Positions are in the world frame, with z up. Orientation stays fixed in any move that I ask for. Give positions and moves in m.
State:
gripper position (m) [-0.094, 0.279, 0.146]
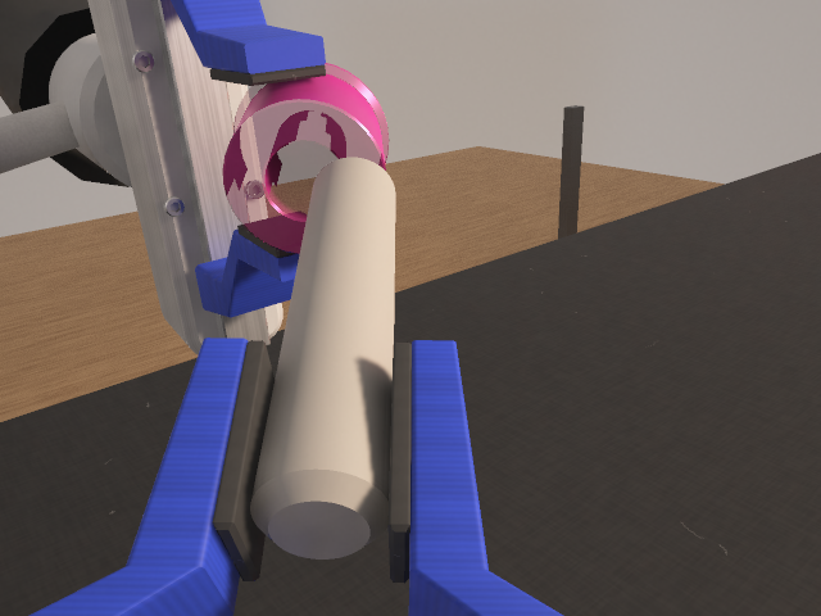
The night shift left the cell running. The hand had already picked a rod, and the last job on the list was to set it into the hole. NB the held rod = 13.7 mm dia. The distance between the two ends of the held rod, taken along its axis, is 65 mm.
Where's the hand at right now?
[-0.094, 0.279, 0.146]
